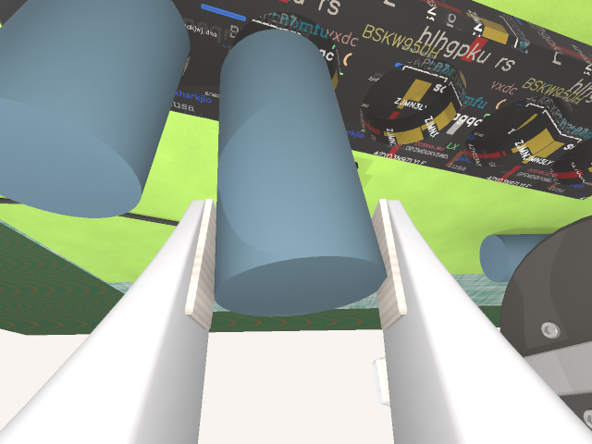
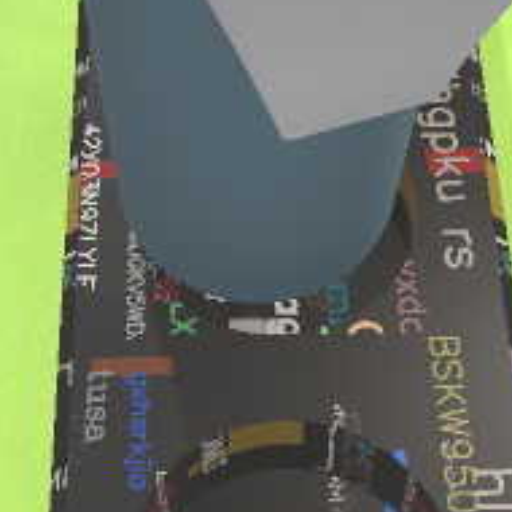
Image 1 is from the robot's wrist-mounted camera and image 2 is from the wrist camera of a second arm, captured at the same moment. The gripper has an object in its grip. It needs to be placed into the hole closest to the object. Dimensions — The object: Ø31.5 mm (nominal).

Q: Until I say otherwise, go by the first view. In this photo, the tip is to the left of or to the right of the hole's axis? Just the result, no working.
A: left

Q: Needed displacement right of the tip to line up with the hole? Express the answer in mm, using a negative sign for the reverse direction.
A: 2.2

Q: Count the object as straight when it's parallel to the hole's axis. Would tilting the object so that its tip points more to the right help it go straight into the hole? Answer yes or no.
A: yes

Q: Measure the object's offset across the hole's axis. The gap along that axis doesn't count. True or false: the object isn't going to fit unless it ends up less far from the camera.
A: True
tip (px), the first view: (275, 86)
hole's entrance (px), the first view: (283, 74)
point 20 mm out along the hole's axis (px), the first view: (282, 120)
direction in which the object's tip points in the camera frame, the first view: [-0.11, -0.85, 0.52]
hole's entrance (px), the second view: (274, 205)
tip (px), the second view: (256, 173)
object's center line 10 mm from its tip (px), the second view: (258, 131)
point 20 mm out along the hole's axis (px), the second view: (273, 103)
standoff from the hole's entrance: 3.9 mm
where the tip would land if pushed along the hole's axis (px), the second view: (257, 191)
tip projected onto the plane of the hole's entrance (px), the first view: (276, 78)

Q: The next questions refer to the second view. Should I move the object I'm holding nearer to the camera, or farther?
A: I should move it nearer.

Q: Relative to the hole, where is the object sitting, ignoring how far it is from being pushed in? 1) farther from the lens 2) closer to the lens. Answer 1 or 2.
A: 1
